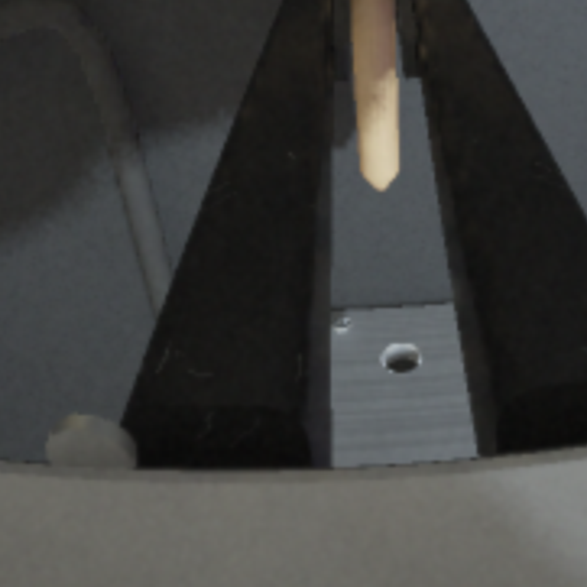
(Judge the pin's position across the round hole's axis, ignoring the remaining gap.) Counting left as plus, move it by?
-1.7 mm
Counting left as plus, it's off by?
1.7 mm
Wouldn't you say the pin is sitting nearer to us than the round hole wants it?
Yes
